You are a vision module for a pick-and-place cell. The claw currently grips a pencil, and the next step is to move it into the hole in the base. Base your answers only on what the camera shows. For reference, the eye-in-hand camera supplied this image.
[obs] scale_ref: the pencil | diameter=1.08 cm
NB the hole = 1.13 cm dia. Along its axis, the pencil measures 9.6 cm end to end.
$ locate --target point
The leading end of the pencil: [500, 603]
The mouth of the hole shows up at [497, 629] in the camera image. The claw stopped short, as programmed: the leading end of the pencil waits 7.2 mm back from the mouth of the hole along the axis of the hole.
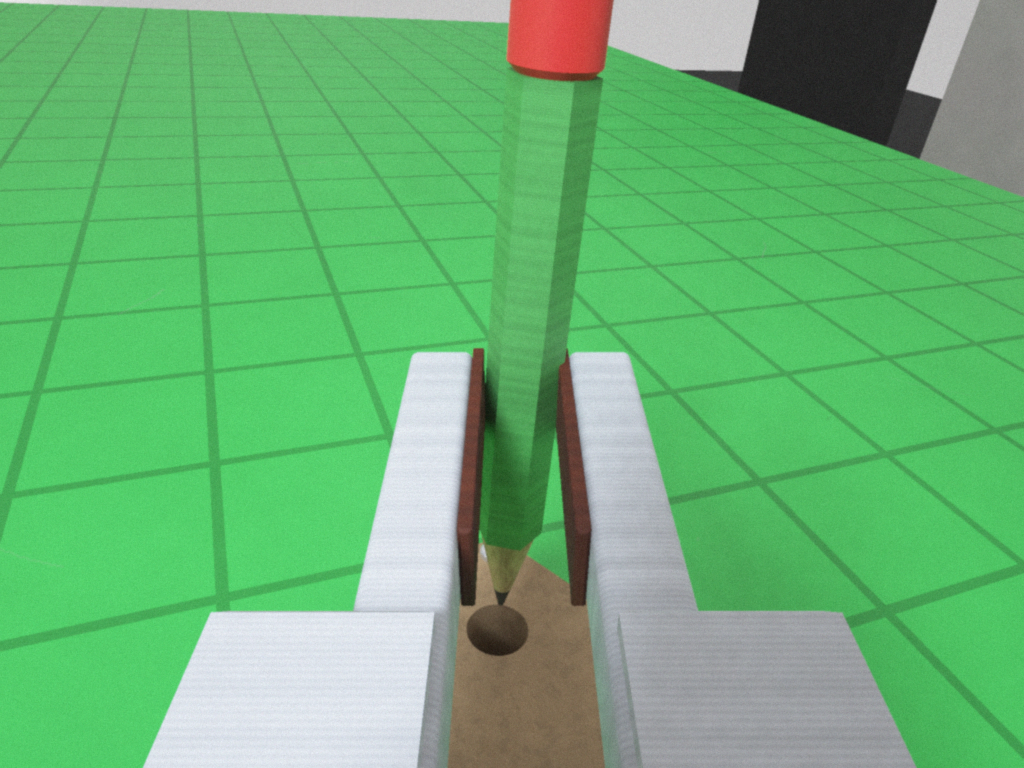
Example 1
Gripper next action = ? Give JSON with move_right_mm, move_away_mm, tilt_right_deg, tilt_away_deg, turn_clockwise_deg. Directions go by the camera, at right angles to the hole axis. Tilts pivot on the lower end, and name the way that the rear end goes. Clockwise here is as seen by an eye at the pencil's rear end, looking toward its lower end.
{"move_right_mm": -0.1, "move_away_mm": 0.1, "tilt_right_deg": 0, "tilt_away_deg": 0, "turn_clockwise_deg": 0}

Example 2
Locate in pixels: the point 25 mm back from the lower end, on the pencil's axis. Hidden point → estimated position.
[511, 495]

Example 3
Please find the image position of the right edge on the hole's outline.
[528, 632]

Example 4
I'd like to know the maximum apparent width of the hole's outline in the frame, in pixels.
62

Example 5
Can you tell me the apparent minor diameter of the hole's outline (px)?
51

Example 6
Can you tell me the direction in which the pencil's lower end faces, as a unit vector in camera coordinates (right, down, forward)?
[-0.08, 0.84, 0.54]

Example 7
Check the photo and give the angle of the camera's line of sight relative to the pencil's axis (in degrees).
40

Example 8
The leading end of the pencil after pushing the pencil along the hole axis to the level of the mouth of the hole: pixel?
[498, 629]

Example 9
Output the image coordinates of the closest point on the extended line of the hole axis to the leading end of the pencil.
[500, 602]

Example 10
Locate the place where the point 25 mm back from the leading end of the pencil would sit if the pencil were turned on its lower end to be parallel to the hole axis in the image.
[511, 495]
